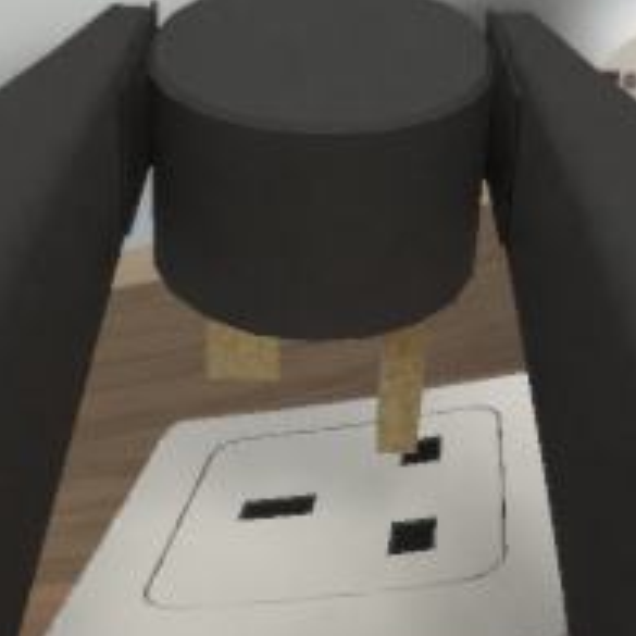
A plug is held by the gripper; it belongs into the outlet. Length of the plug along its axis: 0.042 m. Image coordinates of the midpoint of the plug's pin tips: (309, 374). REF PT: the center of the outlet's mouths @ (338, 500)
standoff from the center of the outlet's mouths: 0.0180 m
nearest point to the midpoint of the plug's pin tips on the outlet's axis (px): (310, 369)
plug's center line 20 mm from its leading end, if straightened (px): (275, 212)
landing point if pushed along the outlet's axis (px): (337, 506)
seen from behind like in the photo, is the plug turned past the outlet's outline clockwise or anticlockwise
anticlockwise
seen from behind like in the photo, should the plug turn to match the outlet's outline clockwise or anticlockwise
clockwise
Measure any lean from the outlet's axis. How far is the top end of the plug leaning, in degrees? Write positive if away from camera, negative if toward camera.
-18°
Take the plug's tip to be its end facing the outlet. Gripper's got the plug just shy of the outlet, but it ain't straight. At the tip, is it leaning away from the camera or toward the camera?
Away
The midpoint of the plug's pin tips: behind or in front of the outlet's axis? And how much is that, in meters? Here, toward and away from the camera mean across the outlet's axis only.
0.0014 m in front
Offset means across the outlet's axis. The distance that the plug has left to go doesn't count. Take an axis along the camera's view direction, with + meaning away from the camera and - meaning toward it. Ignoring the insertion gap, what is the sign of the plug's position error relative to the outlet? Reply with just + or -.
-
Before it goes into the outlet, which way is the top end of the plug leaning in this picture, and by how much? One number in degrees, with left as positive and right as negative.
-11°
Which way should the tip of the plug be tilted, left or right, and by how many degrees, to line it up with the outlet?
Right, 11 degrees
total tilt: 21°
